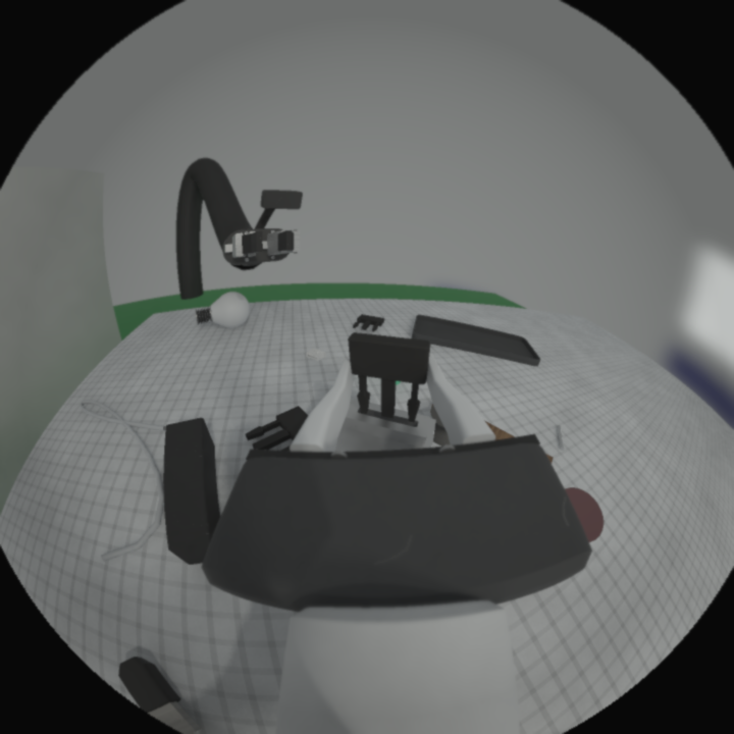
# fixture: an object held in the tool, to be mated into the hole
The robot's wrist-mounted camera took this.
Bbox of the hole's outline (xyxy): [356, 406, 418, 427]
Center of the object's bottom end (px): (388, 414)
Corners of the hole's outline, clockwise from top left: (359, 406), (418, 421), (417, 427), (356, 412)
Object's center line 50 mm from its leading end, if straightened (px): (399, 340)

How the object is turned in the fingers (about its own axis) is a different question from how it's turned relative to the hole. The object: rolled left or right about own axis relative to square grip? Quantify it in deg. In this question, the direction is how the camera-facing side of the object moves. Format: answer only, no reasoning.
Left, 15 degrees

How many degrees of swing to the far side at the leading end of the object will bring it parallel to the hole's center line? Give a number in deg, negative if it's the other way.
-5
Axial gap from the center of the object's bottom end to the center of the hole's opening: 2.0 mm
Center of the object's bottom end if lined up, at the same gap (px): (388, 414)
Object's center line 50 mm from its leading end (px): (388, 343)
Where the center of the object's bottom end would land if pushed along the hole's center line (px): (387, 417)
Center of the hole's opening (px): (387, 417)
